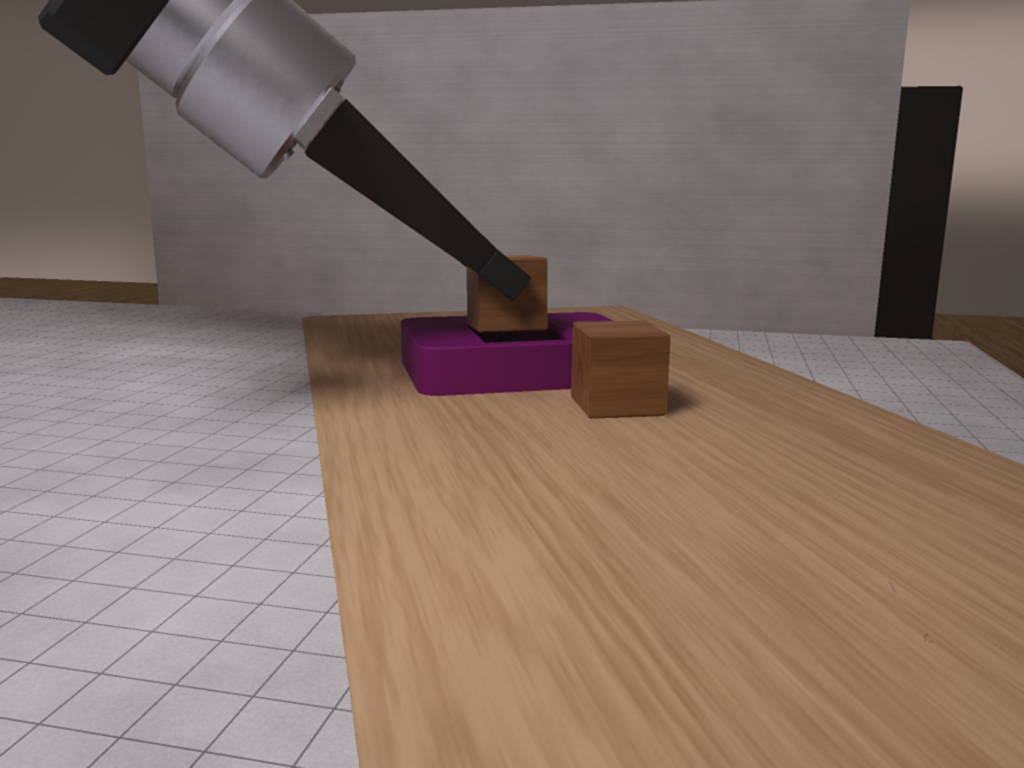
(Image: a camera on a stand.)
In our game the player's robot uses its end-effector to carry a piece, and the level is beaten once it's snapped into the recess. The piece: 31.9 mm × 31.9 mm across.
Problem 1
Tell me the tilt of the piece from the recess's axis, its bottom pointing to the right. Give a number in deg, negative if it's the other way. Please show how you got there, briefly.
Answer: Bottom at [506, 328]
10 mm back along its center line: [506, 307]
If it were straight, that would be at [506, 307]
The difference has a component of 0.3 px to the left
At about 2.12 px/mm, that's 0.3 / 2.12 = 0.1 mm
Its top leans asin(0.1 / 10) = 1° that way, so its bottom points to the right
Answer: 1

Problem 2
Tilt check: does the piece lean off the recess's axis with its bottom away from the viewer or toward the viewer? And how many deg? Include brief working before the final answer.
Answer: If it were straight, the piece would be seen about 80° from end-on
It's seen about 83° from end-on
Its top leans 83 - 80 = 3° away from the viewer, so its bottom points toward the viewer
Answer: 3° toward

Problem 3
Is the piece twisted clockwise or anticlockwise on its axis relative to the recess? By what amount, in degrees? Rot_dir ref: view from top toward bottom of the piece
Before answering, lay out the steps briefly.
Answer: Across its bottom, its midline runs from [475, 329] to [537, 327]
Matched to the recess, that would run from [475, 329] to [536, 327]
So it's rolled about 1° clockwise
Answer: 1° clockwise

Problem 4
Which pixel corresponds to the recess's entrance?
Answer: [521, 332]

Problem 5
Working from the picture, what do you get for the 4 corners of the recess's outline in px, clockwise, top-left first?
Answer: [471, 326], [550, 323], [574, 338], [488, 341]

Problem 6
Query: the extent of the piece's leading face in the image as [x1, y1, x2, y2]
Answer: [469, 323, 545, 333]

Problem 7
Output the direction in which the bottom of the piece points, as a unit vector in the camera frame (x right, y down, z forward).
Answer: [0.01, 0.98, 0.18]

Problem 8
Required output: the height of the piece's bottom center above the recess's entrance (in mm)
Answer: 1.1

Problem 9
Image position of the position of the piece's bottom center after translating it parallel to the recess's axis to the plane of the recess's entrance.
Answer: [506, 330]
